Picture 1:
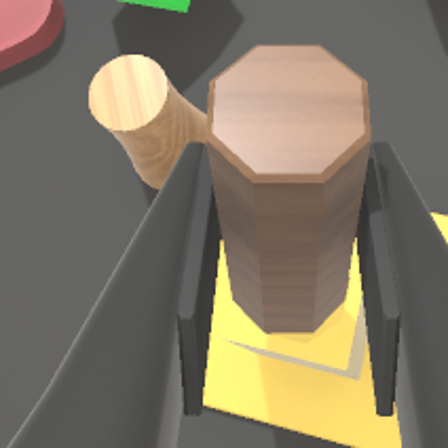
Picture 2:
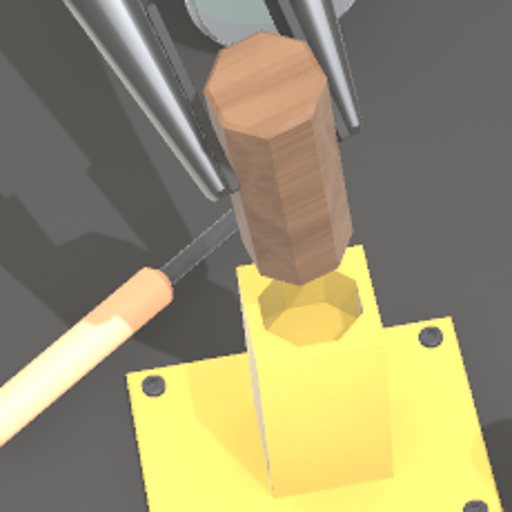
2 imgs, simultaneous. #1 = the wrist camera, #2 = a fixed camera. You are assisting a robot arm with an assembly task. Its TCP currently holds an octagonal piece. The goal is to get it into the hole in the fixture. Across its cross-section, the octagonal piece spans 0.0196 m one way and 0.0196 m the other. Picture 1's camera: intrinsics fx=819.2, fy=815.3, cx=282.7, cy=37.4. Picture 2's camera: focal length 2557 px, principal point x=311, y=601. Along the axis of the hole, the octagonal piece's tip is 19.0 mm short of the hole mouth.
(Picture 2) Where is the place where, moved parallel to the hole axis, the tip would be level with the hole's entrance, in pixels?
x=304, y=301
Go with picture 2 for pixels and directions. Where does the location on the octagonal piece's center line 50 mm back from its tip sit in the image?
x=269, y=106
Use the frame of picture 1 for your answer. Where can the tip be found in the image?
x=288, y=279
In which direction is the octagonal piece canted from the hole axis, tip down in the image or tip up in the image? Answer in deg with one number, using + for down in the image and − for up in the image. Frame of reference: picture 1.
+11.6
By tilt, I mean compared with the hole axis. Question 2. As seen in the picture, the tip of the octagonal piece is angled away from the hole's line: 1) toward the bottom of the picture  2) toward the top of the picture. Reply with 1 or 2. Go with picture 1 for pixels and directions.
1
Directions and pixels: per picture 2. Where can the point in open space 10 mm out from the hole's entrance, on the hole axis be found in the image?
x=307, y=271
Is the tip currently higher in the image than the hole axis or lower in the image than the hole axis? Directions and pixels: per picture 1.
Lower
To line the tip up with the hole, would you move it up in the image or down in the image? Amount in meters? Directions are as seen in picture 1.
Up, 0.001 m
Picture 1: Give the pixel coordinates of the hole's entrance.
x=297, y=287
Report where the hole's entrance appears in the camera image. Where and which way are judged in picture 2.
x=310, y=304
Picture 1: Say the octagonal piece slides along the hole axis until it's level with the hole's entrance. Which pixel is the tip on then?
x=301, y=293
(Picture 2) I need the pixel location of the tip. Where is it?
x=297, y=238
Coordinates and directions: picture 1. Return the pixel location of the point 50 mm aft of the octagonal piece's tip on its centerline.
x=288, y=139
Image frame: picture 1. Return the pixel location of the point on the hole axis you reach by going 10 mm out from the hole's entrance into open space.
x=290, y=279
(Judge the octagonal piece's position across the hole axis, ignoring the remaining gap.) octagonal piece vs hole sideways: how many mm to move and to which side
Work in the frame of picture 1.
1 mm, left
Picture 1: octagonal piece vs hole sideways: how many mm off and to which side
1 mm, right
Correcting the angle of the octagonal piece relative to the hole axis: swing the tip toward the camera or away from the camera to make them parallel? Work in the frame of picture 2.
Toward
